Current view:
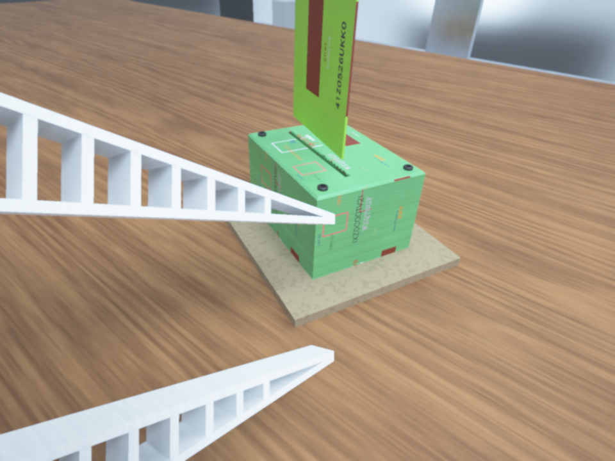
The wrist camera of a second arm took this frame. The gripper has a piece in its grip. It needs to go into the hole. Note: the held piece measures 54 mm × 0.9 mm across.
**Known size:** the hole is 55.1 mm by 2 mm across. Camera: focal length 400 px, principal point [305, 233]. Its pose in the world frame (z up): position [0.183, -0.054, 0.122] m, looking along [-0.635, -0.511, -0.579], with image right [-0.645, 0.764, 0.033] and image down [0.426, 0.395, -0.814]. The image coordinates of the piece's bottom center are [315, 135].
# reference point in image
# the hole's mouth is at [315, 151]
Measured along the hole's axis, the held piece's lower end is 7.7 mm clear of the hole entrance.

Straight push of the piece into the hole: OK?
Not yet. Twist the piece 5° counterclockwise, as seen from its tail end. Then slide it straight in.
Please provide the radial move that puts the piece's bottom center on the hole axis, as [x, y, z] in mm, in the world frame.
[-0.3, 0.0, 0.0]
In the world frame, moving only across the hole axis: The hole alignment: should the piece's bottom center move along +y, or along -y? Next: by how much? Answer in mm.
0.0 mm
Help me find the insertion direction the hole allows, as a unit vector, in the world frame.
[0.00, 0.00, -1.00]
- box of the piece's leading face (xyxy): [294, 116, 342, 158]
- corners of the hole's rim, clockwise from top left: [287, 131], [291, 130], [349, 175], [345, 176]
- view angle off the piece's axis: 68°
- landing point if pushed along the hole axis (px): [314, 151]
